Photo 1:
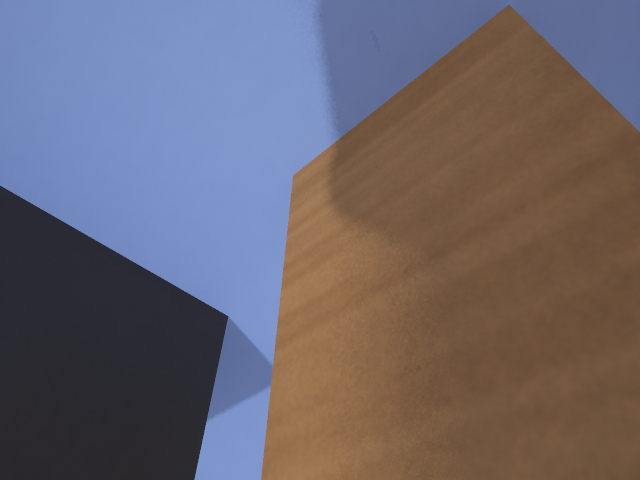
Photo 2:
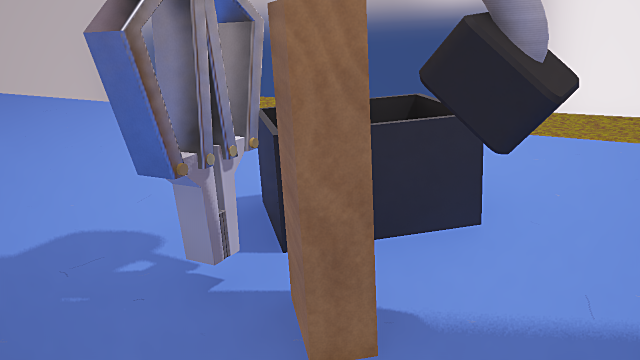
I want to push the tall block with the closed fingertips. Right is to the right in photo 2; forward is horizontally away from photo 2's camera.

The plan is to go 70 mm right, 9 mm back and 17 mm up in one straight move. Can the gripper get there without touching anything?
No.
